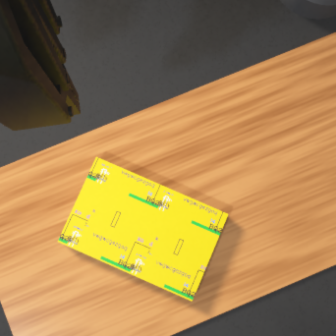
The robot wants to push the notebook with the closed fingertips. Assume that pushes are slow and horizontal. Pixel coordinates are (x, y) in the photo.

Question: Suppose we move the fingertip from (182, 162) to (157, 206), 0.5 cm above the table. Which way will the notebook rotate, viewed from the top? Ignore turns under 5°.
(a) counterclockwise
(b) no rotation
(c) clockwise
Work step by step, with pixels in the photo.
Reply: In the photo, it goes mostly down.
The center of mass is at (143, 227).
The push's line passes through the center of mass.
Pushing down, through the center of mass, slides it with almost no turn.
Answer: b
